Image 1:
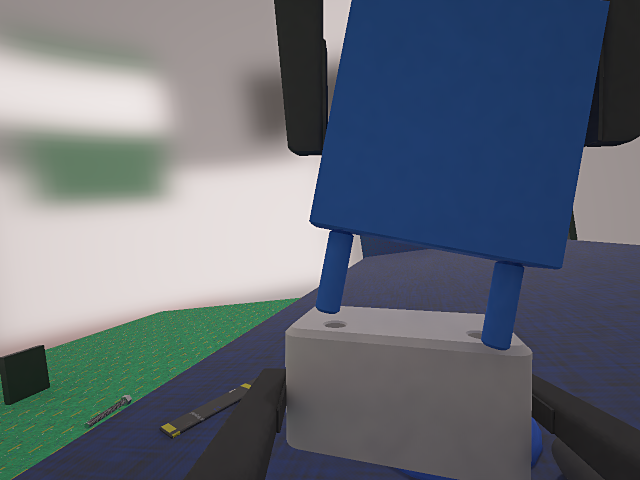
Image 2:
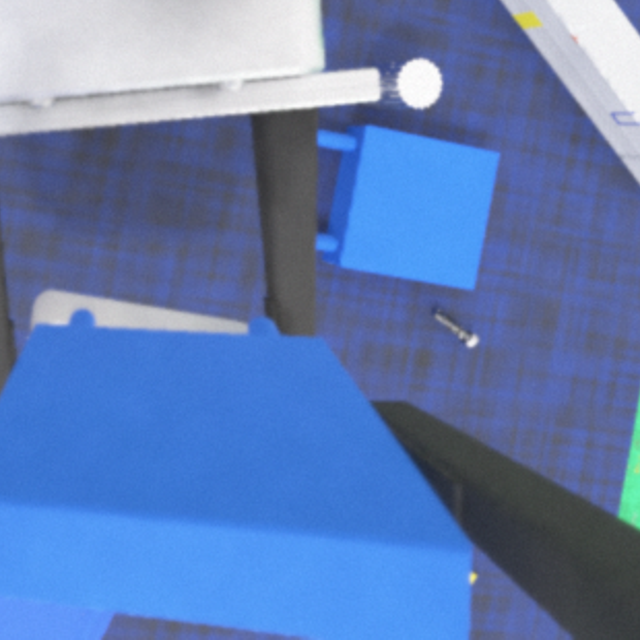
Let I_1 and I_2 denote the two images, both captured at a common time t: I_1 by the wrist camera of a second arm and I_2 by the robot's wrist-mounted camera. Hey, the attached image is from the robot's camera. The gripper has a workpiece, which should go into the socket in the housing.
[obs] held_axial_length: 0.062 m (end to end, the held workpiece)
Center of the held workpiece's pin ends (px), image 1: [408, 328]
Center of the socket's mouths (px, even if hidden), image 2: [161, 378]
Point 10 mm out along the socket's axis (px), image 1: [403, 284]

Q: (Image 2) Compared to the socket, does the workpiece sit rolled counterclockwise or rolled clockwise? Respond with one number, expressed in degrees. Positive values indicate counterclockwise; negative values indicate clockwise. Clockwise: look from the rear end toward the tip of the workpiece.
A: 10.2

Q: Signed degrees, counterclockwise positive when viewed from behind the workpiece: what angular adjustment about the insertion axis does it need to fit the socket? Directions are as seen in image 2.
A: -10.2
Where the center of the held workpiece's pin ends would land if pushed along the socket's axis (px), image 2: [165, 319]
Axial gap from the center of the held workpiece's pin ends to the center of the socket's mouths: 0.003 m

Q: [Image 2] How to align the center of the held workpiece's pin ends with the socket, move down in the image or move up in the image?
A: Down

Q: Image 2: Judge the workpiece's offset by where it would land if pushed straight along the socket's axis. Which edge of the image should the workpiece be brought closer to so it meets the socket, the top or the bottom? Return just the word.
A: bottom
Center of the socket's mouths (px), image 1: [403, 329]
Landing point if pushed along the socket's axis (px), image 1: [408, 347]

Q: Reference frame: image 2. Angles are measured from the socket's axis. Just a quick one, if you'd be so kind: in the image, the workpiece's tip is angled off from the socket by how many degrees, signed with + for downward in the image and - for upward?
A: -3.5°

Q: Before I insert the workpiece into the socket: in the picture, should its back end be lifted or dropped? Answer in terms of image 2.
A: Lifted
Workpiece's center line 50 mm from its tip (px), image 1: [457, 68]
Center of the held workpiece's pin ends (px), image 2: [169, 324]
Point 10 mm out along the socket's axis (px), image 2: [173, 400]
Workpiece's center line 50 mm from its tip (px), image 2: [185, 488]

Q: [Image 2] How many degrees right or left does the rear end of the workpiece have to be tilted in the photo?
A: 11.0° right.

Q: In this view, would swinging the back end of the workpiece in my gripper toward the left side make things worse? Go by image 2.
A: Yes

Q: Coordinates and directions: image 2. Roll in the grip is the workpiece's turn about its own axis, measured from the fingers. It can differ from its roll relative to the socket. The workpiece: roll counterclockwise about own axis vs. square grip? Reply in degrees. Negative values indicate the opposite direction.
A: 0.3
